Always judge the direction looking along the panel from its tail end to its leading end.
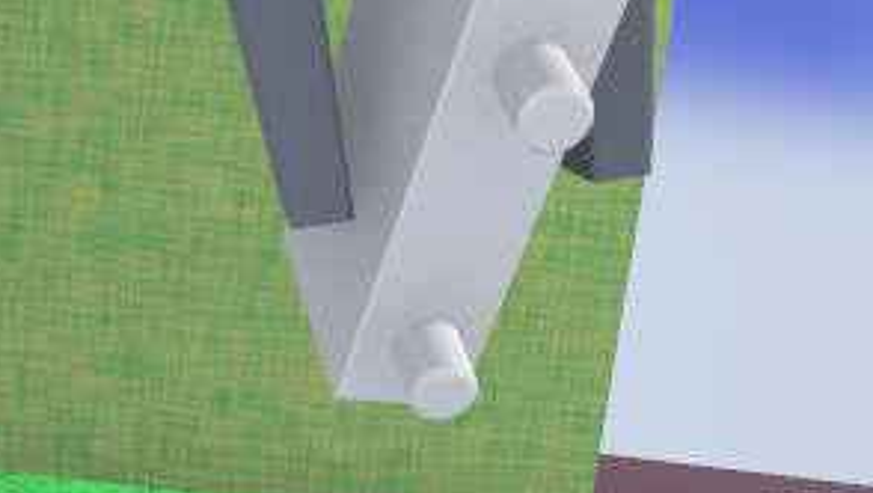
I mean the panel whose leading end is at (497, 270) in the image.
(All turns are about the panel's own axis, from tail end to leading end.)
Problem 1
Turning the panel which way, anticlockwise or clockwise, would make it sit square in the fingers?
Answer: clockwise
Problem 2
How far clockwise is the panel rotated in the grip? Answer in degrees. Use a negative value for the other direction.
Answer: -21
